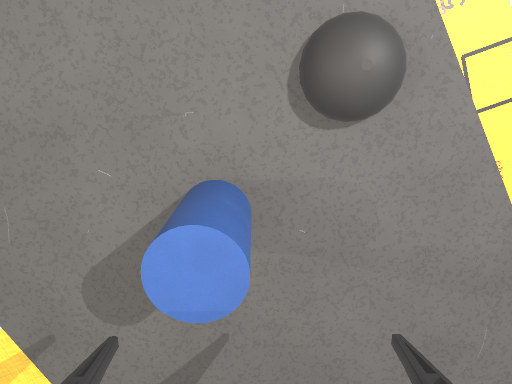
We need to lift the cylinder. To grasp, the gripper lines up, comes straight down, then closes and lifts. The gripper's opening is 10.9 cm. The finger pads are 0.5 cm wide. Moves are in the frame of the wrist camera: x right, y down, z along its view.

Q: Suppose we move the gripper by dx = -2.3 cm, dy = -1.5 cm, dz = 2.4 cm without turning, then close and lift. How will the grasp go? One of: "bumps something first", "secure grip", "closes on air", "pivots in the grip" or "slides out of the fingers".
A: secure grip
